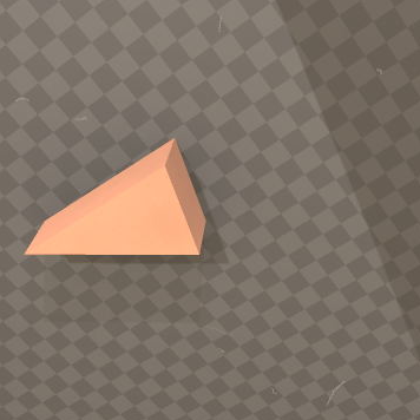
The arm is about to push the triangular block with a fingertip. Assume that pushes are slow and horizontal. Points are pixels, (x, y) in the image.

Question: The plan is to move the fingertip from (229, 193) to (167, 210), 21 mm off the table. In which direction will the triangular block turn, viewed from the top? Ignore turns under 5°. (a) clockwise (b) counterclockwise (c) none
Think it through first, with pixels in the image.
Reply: In the image, it goes mostly left.
The center of mass is at (135, 209). Projected to the push's height, it's at (131, 219).
The push's line passes through the center of mass.
Pushing left, through the center of mass, slides it with almost no turn.
Answer: c
